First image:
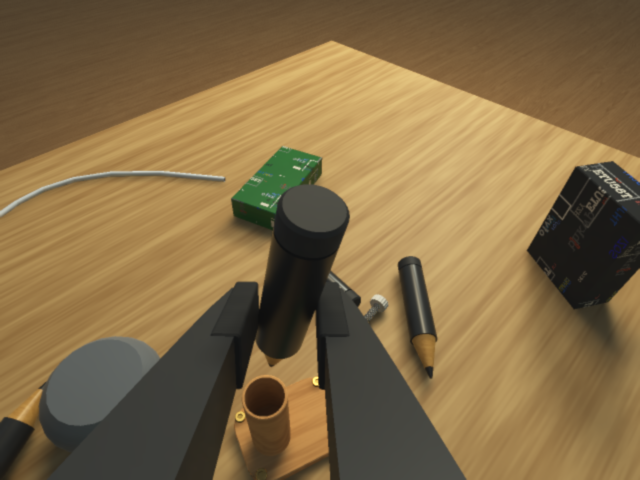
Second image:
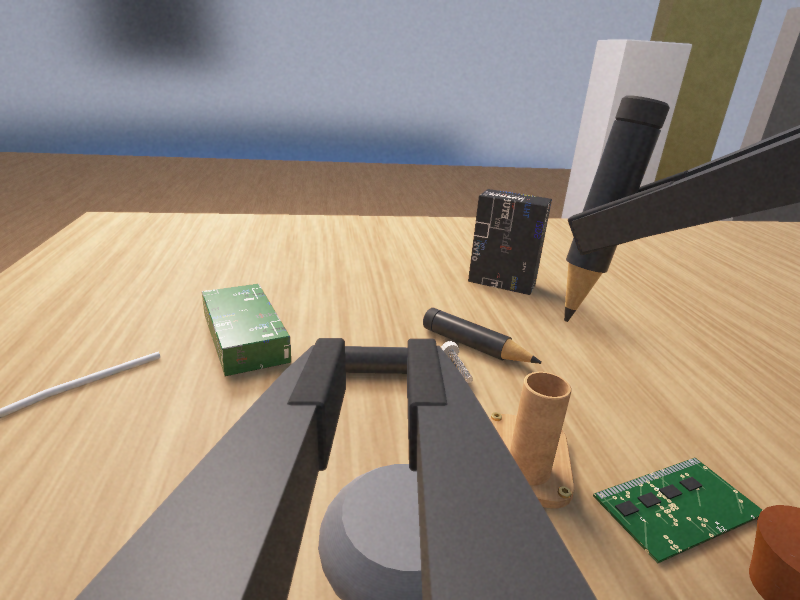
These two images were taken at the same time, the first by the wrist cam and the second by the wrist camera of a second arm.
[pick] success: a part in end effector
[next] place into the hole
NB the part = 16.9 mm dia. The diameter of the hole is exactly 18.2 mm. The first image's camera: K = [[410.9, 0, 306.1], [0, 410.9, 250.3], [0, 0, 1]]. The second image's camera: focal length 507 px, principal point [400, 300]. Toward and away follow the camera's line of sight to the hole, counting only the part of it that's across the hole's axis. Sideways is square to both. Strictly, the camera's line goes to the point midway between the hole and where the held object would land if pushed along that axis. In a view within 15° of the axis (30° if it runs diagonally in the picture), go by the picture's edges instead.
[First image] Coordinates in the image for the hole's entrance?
[264, 396]

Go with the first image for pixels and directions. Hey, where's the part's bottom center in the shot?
[271, 365]

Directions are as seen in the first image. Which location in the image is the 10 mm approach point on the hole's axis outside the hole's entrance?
[263, 386]

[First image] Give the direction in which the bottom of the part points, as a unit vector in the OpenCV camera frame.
[-0.18, 0.61, 0.77]

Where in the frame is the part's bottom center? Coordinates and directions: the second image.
[566, 321]

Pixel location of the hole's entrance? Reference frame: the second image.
[547, 384]

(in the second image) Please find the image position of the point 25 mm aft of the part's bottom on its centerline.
[586, 265]

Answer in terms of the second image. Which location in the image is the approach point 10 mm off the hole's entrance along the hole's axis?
[551, 365]

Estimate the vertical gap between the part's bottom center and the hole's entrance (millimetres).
30.3

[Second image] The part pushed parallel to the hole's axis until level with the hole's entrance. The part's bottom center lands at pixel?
[552, 379]

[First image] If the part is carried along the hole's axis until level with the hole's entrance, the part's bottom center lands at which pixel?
[275, 397]

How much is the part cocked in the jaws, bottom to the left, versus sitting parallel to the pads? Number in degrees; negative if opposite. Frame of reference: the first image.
10

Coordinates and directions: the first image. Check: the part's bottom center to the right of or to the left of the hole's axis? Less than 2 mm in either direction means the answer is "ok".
Right

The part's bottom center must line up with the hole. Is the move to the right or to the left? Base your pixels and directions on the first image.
Left

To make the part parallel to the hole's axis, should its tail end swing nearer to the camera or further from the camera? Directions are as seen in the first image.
Further

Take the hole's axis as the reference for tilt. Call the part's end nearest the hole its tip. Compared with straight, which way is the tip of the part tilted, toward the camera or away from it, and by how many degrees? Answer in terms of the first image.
Away from the camera, 6°

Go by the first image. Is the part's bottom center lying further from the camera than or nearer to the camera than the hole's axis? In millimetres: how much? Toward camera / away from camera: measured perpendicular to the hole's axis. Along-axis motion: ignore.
1.4 mm nearer

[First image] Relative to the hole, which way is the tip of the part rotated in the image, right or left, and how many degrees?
Left, 9 degrees

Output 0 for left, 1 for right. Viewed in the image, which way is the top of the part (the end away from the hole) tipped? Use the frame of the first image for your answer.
1
